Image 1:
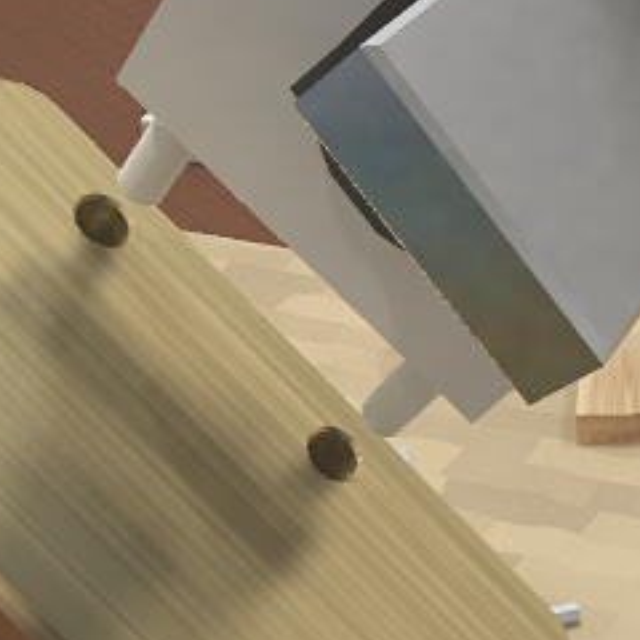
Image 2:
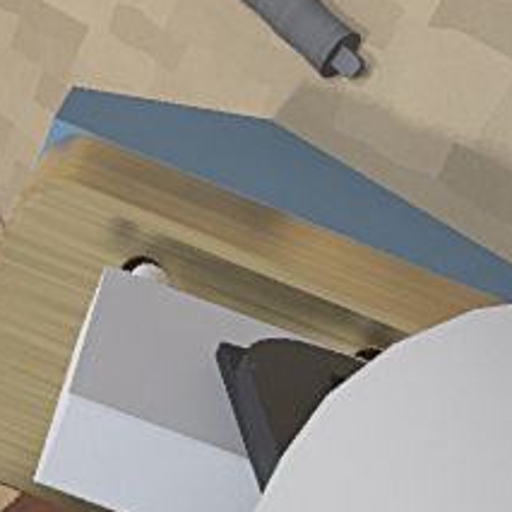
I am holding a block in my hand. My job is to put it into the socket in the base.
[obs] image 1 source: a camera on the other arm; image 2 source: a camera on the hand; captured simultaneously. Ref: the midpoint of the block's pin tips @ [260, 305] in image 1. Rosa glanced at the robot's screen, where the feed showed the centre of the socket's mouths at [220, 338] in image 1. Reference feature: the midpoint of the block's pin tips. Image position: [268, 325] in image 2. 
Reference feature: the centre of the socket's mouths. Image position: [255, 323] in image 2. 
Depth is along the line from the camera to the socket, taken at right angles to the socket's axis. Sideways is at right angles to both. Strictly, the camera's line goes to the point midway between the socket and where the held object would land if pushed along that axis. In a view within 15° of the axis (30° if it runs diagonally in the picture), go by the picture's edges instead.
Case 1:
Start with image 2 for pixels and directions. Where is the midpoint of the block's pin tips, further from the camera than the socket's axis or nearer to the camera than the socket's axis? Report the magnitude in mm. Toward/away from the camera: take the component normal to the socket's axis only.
Nearer, 1.8 mm
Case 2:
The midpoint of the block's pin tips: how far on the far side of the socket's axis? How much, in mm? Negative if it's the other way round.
-1.8
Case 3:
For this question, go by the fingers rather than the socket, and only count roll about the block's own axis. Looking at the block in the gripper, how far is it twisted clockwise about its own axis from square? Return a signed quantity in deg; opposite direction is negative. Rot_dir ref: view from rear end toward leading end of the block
0.0
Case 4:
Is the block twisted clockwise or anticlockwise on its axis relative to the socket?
Anticlockwise
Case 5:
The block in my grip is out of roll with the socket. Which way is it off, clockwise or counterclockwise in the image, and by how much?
Counterclockwise, by 1.7°.
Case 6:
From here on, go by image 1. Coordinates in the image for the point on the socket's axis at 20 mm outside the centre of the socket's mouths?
[307, 239]
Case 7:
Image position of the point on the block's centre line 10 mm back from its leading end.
[302, 254]
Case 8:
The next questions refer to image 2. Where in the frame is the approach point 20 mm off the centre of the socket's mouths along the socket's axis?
[261, 381]
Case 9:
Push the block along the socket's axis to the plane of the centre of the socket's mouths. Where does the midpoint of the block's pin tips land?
[266, 310]
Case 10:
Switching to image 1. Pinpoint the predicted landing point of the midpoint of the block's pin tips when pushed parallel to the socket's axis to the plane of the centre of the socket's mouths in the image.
[236, 332]
